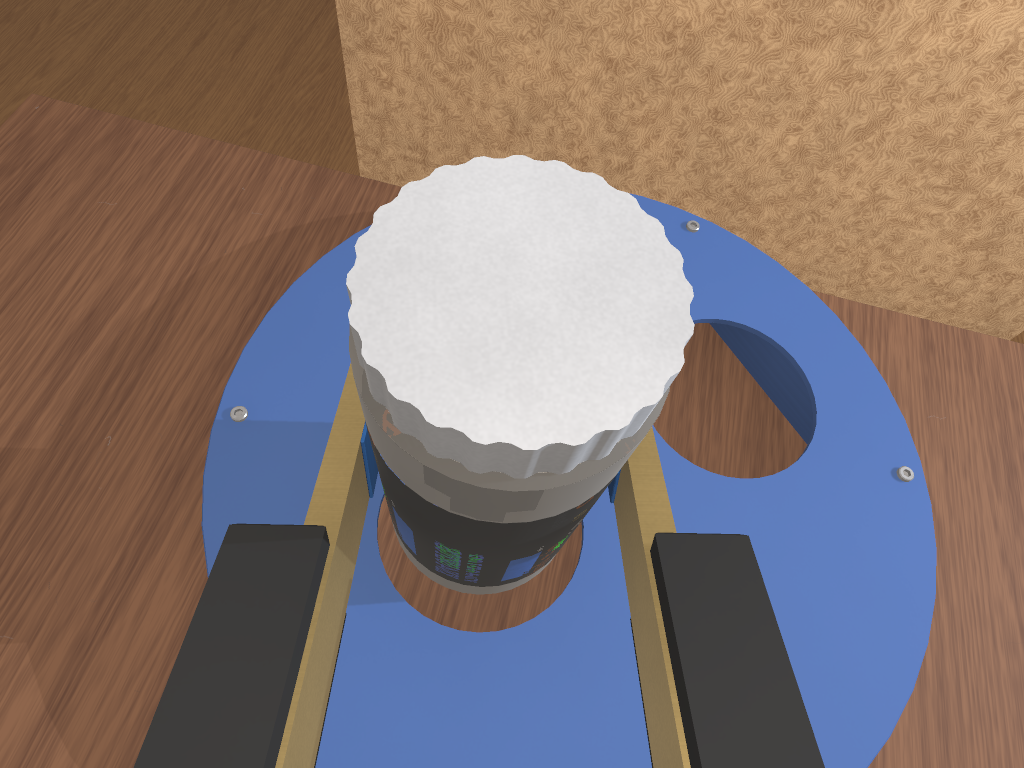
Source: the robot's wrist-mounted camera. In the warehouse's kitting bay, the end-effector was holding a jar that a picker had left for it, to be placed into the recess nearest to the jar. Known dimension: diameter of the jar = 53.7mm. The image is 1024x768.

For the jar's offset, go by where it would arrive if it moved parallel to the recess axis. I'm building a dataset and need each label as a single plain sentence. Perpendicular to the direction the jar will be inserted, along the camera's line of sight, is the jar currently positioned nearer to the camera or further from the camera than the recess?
It is positioned further from the camera.
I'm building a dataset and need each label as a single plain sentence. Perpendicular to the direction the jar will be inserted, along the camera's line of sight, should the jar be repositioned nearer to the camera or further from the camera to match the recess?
It should be repositioned nearer to the camera.
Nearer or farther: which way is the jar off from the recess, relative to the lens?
Farther
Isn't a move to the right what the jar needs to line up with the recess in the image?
Yes
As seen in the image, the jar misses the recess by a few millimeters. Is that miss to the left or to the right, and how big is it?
To the left, 1.1 mm
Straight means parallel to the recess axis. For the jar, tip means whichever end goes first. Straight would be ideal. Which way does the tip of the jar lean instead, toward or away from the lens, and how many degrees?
Away from the lens, 3°
